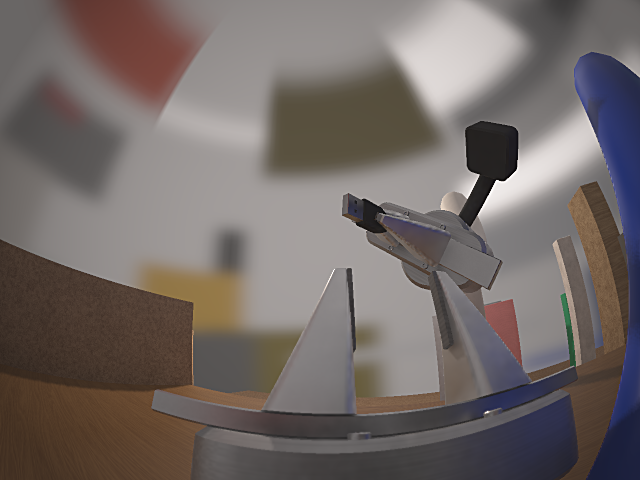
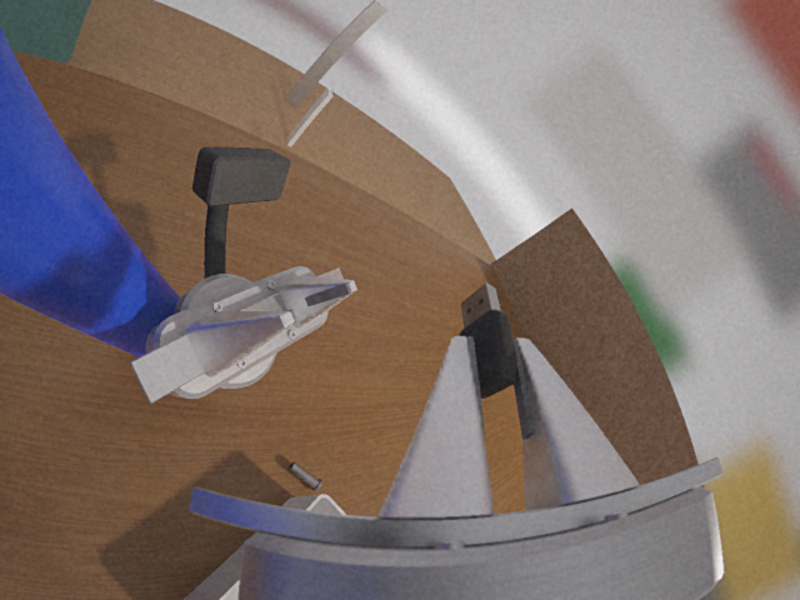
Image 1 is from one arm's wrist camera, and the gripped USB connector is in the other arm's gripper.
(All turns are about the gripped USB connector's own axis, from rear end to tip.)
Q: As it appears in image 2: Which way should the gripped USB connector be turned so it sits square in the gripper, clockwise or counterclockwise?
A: counterclockwise

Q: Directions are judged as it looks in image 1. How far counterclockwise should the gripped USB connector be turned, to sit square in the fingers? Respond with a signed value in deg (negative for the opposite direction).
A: -31
